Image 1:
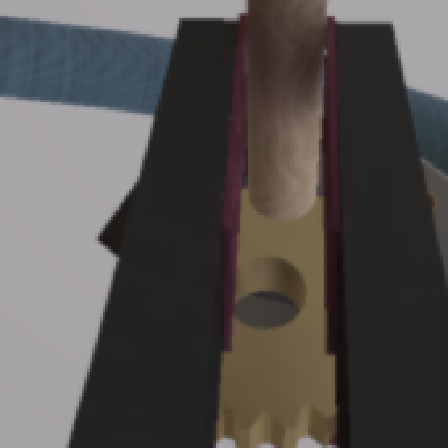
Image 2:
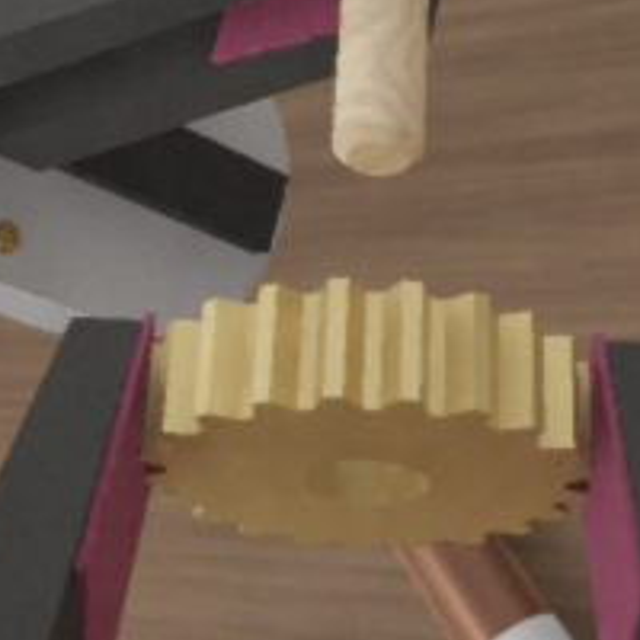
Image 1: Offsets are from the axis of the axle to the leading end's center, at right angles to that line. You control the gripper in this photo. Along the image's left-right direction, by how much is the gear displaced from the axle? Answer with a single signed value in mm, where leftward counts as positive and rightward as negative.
+2 mm

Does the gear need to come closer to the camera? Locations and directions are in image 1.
No.

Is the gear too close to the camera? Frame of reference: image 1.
Yes.

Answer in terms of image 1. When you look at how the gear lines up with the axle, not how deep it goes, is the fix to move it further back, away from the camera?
Yes
